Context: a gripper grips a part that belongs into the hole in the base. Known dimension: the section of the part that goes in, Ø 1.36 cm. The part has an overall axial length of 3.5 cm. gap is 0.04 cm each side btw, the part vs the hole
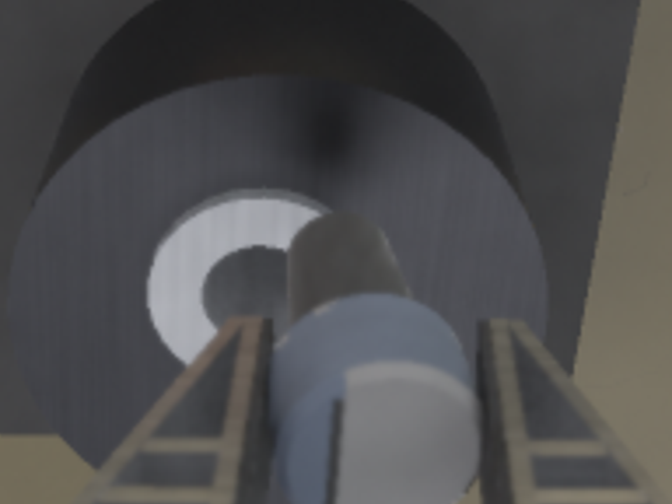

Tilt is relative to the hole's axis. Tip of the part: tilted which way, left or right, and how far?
5° to the left
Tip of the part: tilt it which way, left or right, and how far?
5° to the right
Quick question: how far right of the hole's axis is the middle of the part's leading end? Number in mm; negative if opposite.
8.9
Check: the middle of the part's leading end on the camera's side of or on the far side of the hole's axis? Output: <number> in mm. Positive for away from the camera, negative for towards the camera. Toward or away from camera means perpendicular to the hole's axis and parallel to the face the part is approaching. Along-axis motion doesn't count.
-12.0
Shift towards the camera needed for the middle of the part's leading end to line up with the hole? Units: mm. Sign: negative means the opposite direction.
-12.0
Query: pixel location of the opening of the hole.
[260, 296]
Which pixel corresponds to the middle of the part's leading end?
[338, 257]
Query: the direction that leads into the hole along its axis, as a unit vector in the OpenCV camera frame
[-0.07, -0.47, 0.88]
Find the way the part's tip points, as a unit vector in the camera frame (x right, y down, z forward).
[-0.16, -0.46, 0.87]
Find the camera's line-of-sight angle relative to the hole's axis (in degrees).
32
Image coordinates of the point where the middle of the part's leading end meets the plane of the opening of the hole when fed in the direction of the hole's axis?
[335, 210]
